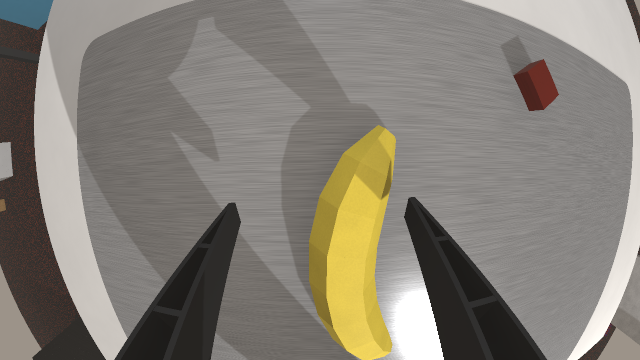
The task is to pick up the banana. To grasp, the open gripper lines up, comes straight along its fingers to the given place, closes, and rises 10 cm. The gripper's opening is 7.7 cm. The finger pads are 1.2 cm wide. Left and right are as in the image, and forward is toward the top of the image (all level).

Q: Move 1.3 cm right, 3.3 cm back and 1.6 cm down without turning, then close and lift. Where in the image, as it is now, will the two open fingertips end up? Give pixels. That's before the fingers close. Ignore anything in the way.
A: (275, 262) and (412, 255)

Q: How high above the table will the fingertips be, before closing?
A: 0.8 cm

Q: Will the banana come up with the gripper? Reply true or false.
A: true

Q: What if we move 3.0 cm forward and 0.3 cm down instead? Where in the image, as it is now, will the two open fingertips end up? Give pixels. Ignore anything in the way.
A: (237, 147) and (406, 142)

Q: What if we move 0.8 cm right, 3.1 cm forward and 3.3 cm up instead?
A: (223, 143) and (464, 138)

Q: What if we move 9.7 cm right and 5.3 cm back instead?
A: (427, 302) and (524, 277)
